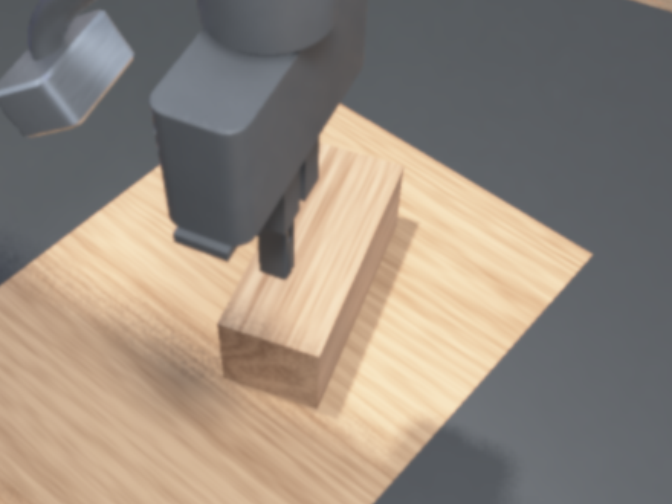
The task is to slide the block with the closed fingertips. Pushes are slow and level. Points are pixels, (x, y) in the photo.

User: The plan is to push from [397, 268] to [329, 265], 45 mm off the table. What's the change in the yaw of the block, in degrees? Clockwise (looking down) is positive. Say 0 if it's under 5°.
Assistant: 7
